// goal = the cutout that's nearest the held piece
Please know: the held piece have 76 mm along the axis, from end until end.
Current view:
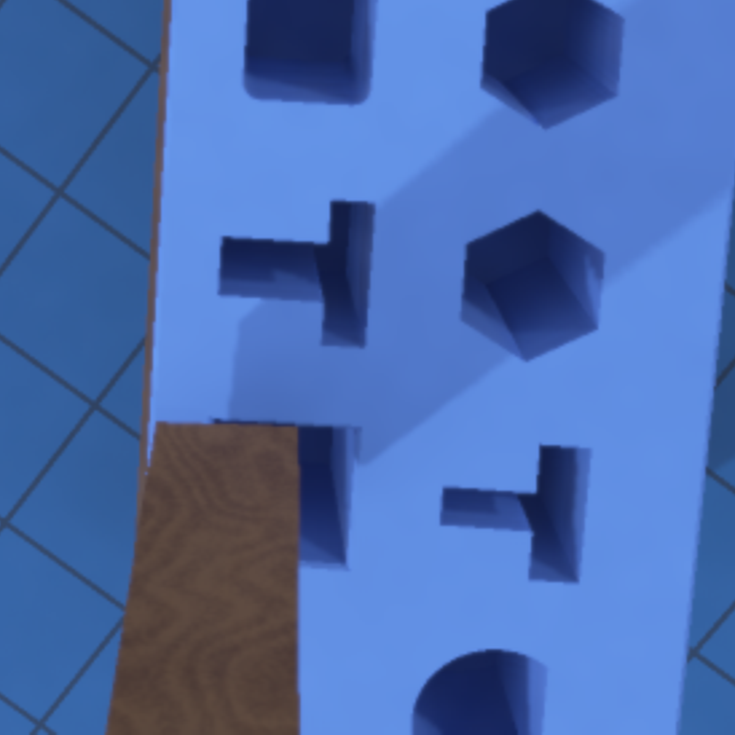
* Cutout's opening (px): (280, 493)
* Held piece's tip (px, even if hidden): (226, 486)
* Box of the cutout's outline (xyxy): [204, 420, 356, 566]
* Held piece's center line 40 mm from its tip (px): (211, 692)
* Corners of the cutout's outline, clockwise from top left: (212, 420), (356, 430), (347, 566), (204, 555)
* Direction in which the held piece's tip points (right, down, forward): [0.11, -0.25, 0.96]
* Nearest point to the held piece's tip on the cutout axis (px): (282, 522)
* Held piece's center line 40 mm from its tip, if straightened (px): (227, 650)
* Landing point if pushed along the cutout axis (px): (226, 458)

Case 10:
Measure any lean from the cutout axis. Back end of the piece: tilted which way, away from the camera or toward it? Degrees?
Away from the camera, 7°

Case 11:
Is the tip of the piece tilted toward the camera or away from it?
toward

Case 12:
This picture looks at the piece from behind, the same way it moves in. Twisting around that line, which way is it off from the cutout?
Counterclockwise.

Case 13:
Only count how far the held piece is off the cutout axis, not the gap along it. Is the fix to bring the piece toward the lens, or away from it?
Away from the lens, 5 mm.

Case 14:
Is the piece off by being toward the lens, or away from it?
Toward the lens, 5 mm.

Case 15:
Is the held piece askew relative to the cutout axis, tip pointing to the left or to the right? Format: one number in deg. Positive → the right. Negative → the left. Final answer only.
3

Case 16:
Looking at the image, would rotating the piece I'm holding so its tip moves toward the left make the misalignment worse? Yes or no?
No

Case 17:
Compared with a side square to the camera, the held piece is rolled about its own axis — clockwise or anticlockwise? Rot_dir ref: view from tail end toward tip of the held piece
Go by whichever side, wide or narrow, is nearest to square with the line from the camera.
Anticlockwise
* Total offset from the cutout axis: 8 mm
